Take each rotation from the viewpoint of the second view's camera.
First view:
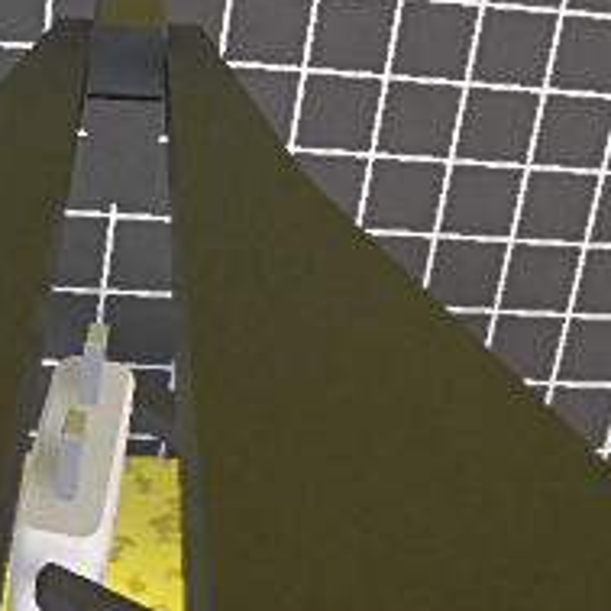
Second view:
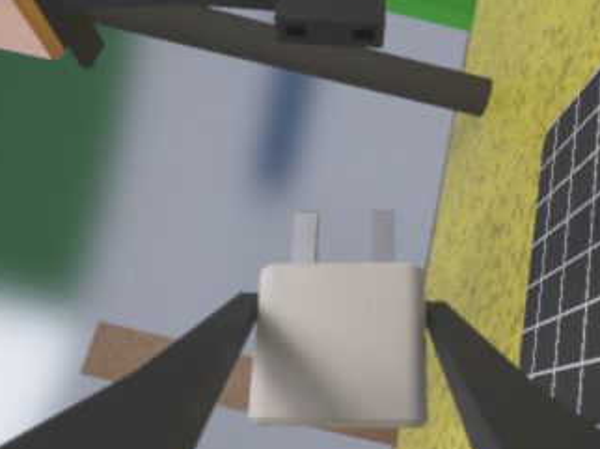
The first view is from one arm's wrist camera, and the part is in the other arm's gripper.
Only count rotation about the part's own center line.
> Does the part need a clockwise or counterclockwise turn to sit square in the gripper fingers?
Clockwise
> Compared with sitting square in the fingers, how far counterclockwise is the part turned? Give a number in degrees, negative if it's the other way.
7
